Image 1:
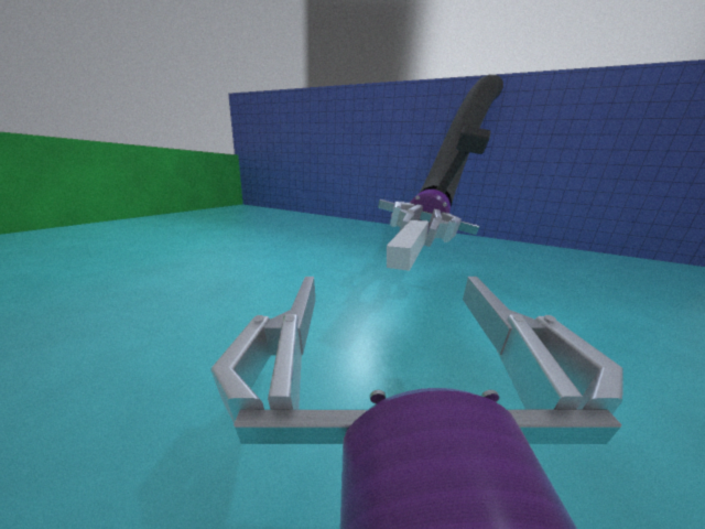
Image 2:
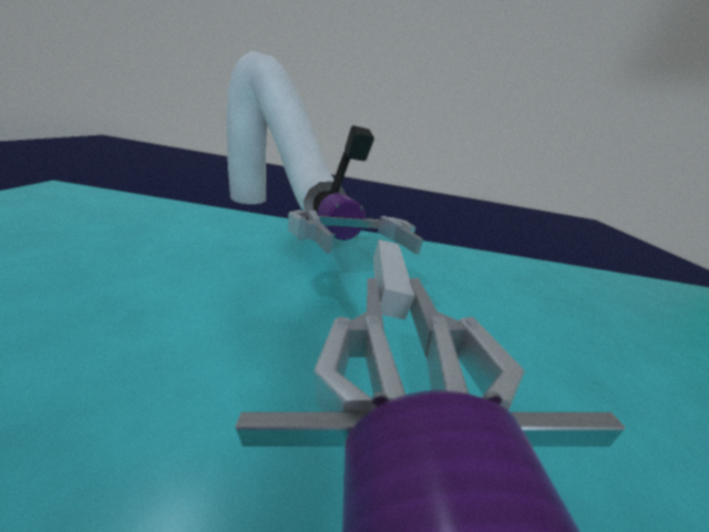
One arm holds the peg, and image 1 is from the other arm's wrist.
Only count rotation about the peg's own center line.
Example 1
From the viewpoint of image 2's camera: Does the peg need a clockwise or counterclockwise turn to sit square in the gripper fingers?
counterclockwise

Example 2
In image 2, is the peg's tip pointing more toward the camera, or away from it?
away

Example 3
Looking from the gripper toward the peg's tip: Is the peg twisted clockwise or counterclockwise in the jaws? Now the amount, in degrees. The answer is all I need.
13.3° clockwise
